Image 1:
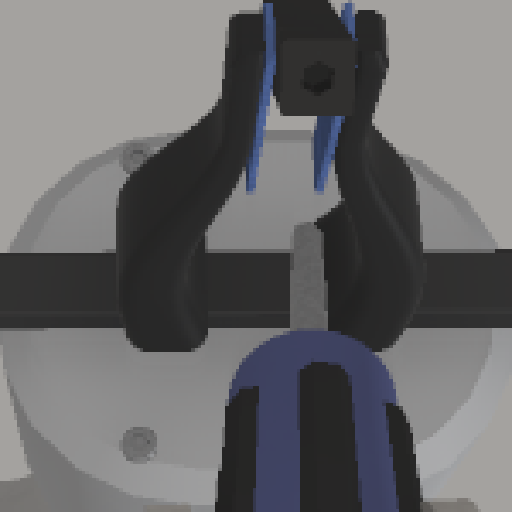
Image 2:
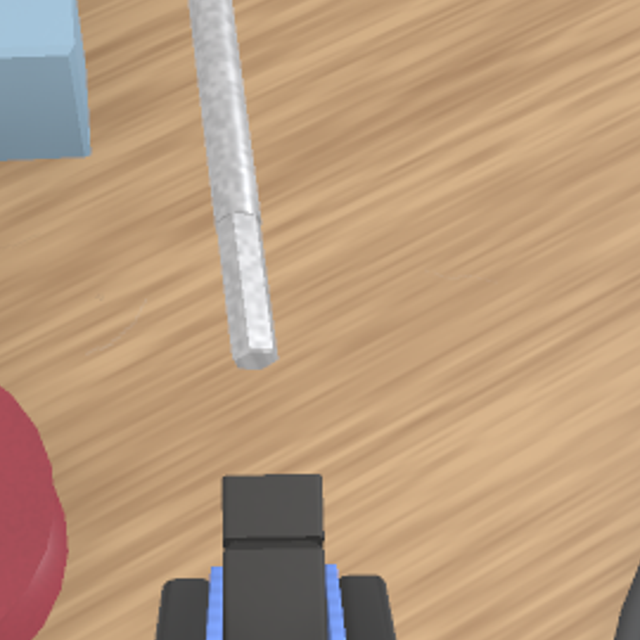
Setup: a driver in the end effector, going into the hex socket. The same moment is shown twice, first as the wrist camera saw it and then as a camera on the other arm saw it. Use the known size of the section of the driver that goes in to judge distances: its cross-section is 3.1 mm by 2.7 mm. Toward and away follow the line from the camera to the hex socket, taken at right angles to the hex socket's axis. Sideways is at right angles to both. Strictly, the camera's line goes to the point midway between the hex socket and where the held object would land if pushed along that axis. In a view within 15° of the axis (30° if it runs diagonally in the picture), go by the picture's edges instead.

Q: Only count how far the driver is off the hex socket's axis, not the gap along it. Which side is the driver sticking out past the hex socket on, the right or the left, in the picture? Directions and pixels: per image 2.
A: left
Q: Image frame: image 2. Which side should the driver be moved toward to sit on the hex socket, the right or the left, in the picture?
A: right
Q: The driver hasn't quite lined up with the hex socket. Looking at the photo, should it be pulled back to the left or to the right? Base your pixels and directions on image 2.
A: It should be pulled back to the right.
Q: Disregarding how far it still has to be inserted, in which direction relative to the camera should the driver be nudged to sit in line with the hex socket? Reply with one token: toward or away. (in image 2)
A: away
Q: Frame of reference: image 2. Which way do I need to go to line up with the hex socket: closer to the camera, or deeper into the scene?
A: Deeper into the scene.
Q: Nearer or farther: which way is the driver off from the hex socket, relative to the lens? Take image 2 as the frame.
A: Nearer
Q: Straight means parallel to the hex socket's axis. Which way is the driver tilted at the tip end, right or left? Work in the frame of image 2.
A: Right
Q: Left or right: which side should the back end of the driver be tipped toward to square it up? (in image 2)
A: Right
